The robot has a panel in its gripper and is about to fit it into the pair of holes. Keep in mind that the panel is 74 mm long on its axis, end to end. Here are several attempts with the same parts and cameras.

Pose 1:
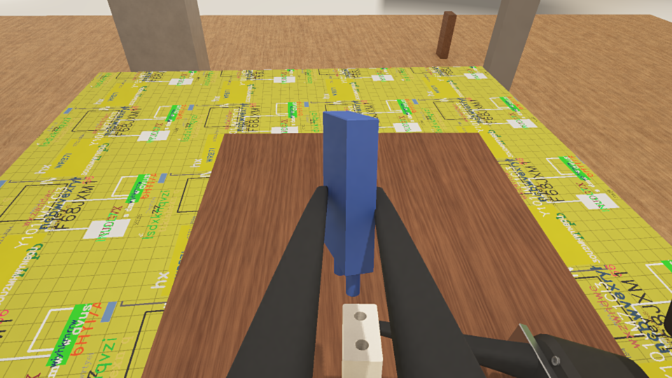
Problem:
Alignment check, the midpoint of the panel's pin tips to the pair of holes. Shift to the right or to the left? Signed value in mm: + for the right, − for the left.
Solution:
7.7
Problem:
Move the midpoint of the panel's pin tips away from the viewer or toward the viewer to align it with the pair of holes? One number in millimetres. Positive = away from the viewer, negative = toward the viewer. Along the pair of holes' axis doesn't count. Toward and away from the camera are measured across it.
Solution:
0.7
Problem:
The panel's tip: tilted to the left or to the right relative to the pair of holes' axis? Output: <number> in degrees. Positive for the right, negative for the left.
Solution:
1
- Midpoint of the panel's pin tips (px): x=346, y=282
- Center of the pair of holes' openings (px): x=361, y=329

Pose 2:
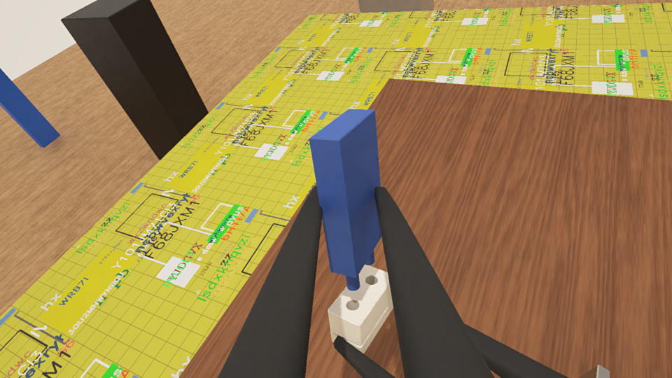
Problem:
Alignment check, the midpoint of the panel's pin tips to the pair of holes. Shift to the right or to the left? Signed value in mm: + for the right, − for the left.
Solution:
0.0
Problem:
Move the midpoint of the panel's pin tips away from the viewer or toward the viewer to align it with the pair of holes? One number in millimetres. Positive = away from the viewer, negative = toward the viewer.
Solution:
0.1
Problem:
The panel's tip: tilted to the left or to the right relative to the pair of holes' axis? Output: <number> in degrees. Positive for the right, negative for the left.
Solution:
3
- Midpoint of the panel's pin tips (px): x=361, y=274
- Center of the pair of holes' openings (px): x=362, y=291

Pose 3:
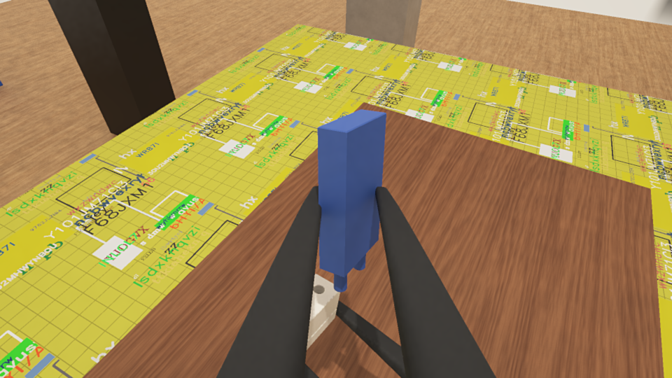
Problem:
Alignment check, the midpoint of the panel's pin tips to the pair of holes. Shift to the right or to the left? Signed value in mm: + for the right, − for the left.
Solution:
-17.9
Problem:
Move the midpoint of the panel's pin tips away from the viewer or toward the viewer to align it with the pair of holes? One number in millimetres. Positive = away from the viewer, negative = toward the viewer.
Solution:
6.0
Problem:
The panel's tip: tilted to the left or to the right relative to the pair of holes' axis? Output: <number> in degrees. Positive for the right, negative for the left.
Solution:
8
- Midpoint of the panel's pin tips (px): x=350, y=277
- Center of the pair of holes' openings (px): x=308, y=299

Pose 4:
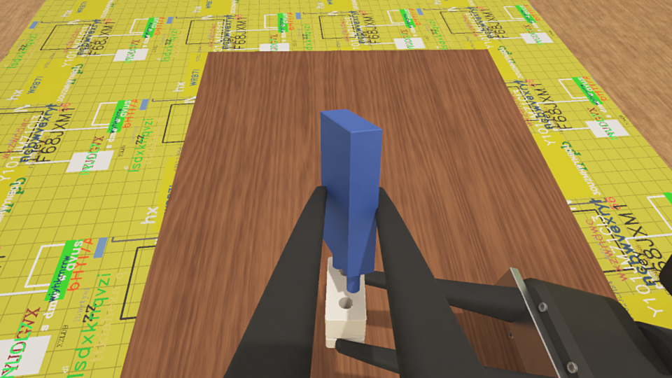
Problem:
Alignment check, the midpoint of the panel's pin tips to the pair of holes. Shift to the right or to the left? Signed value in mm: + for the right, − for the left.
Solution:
0.2
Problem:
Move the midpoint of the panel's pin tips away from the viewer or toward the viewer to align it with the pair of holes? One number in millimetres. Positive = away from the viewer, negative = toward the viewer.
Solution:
-2.2
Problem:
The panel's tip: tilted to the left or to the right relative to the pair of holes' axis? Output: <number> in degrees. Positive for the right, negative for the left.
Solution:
0
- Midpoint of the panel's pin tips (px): x=345, y=277
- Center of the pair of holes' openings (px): x=345, y=285

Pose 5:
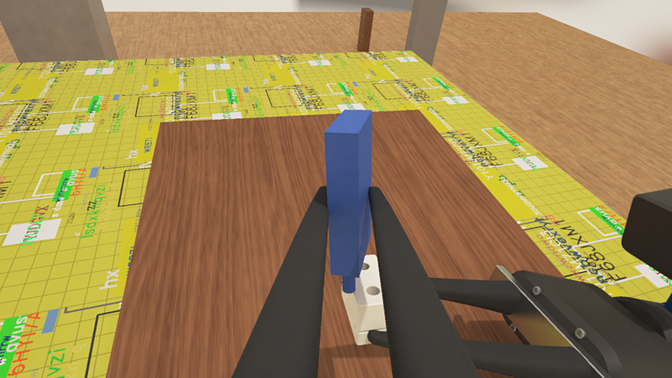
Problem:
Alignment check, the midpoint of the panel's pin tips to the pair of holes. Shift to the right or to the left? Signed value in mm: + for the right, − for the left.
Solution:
6.9
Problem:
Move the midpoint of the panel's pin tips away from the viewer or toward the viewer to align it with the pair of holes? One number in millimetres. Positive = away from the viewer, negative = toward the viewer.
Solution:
1.4
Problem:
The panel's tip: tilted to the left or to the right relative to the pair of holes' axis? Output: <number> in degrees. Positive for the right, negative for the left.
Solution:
2
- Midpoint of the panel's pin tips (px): x=352, y=277
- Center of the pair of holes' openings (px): x=367, y=277
